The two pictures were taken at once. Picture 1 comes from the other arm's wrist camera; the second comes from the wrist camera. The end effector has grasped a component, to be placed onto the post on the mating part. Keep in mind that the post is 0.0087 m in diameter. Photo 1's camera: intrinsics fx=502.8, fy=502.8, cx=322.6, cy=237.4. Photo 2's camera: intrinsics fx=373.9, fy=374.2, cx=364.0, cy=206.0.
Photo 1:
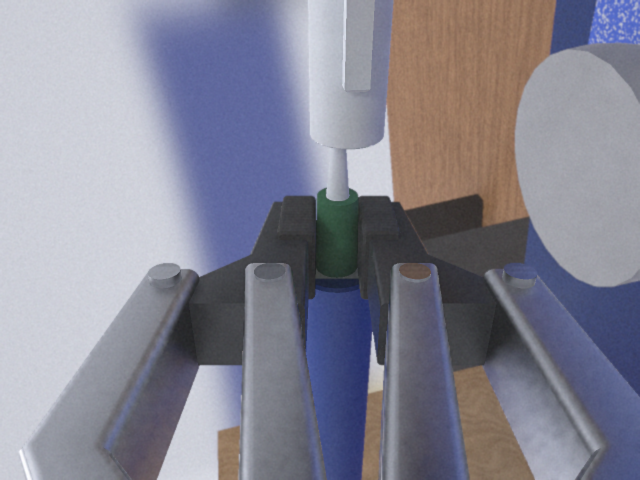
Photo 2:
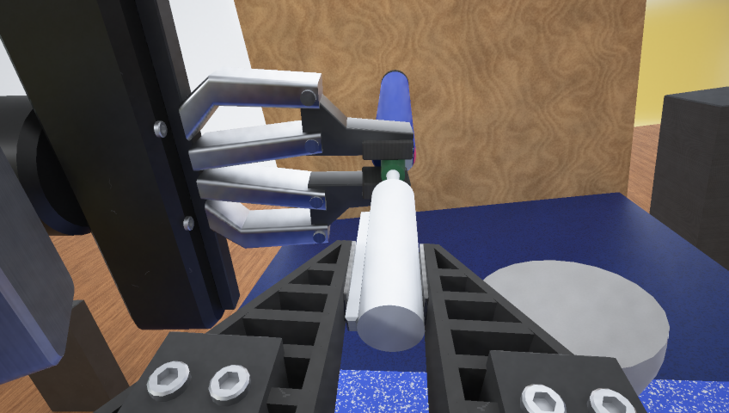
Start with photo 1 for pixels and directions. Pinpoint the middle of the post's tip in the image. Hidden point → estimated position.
(338,141)
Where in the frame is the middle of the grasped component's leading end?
(346,135)
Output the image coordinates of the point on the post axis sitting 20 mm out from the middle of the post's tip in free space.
(340,19)
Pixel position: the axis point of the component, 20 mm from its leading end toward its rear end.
(350,11)
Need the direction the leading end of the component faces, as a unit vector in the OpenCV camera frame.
[0.00, 0.84, 0.55]
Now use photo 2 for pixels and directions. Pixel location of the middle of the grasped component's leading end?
(392,197)
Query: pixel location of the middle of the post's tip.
(392,191)
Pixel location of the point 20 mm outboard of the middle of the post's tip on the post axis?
(392,228)
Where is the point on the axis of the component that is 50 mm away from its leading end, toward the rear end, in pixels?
(390,328)
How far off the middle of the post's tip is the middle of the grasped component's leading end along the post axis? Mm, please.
1.1 mm
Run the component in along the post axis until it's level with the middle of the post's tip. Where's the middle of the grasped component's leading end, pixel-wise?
(392,195)
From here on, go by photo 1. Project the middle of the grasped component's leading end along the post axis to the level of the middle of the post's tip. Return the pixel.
(346,141)
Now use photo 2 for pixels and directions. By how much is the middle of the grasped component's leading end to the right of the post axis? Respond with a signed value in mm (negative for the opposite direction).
+0.1
